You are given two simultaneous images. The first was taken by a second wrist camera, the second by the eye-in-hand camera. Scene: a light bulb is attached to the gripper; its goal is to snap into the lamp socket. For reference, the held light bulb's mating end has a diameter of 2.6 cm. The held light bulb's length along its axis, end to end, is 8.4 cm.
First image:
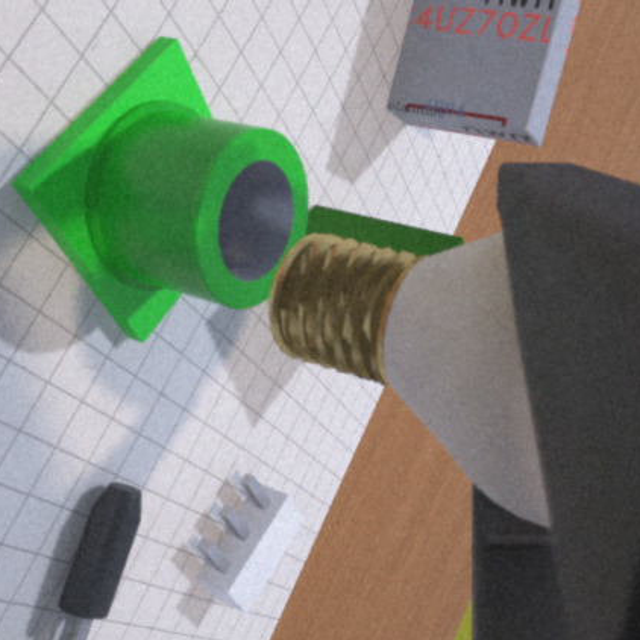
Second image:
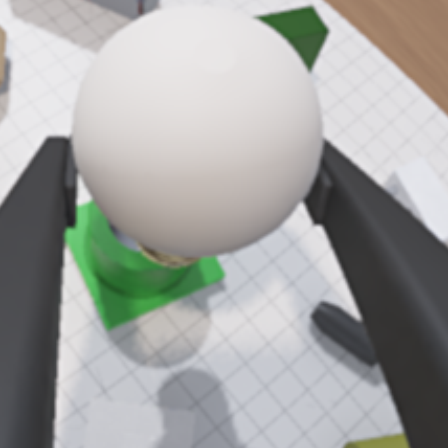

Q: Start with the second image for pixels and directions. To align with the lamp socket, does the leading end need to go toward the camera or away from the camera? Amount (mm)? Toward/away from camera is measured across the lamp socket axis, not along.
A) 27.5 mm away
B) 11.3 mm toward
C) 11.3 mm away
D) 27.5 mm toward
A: C
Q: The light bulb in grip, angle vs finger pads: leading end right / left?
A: Right
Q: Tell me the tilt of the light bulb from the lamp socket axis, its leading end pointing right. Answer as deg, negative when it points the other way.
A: +1
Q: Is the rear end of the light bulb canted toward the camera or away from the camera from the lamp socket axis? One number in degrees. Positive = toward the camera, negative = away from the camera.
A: +2
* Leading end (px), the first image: [305, 295]
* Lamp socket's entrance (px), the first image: [258, 221]
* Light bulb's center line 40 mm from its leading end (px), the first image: [488, 344]
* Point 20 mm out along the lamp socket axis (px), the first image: [335, 240]
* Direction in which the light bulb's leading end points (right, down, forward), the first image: [-0.86, -0.25, 0.44]
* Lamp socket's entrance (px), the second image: [145, 215]
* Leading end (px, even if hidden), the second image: [173, 227]
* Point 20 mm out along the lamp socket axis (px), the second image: [150, 189]
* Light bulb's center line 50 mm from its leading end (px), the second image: [193, 148]
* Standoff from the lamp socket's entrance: 21.5 mm
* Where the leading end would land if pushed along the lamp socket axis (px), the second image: [166, 252]
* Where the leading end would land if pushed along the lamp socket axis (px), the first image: [221, 271]
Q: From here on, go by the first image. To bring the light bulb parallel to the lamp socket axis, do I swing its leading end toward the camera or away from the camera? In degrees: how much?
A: Toward, 2°
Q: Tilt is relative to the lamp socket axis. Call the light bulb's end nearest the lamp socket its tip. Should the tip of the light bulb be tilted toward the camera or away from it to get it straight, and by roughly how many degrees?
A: Toward the camera, 2°
